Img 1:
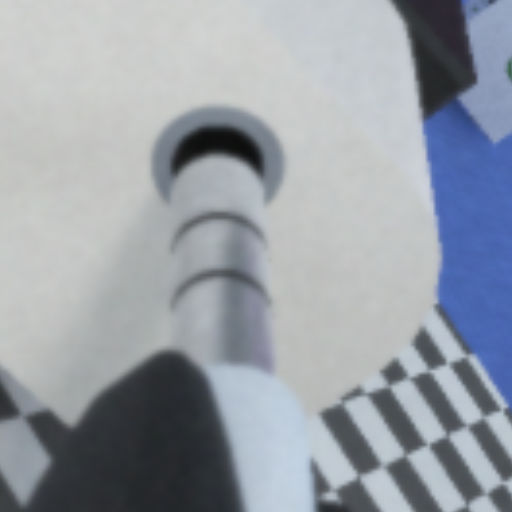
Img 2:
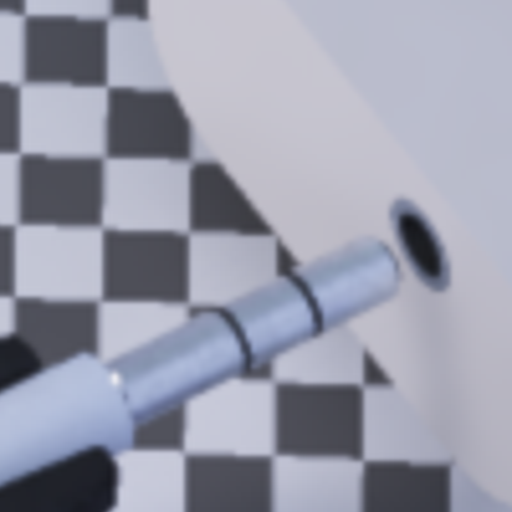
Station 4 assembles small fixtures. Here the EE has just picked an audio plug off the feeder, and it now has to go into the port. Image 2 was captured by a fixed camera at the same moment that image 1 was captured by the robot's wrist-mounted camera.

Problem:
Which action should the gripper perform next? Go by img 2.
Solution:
It's lined up and straight, so guide it straight in.
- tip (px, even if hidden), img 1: x=217, y=190
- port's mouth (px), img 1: x=217, y=165
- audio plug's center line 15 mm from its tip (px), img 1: x=220, y=301
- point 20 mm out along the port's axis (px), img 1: x=214, y=318
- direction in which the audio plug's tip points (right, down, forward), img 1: [-0.01, -0.55, 0.83]
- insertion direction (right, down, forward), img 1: [0.02, -0.58, 0.82]
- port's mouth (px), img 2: x=420, y=244
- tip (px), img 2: x=386, y=262
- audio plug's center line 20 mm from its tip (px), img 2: x=199, y=355
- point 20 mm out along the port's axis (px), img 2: x=233, y=342
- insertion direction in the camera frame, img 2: [0.86, -0.45, 0.23]
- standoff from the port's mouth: 4 mm
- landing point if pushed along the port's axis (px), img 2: x=420, y=244
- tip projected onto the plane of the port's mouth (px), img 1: x=217, y=165
